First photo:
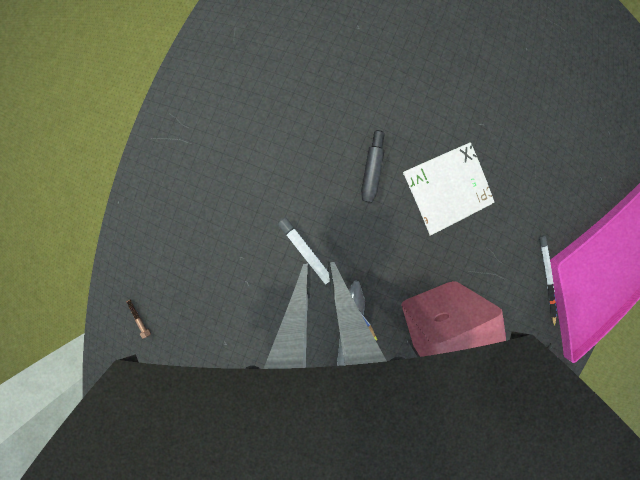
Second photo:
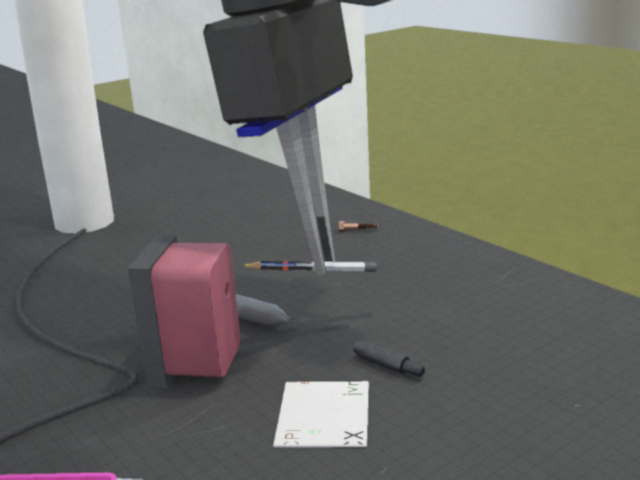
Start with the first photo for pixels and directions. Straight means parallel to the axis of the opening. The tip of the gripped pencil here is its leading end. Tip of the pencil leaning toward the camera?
Yes
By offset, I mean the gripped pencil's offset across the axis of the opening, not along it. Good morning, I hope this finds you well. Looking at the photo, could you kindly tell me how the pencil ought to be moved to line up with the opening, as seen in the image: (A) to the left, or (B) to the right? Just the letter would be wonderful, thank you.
B
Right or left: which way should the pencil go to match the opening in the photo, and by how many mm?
Right, 43.8 mm
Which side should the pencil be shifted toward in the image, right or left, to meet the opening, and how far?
Right, 43.8 mm
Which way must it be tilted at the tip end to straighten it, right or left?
left
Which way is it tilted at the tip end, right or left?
right
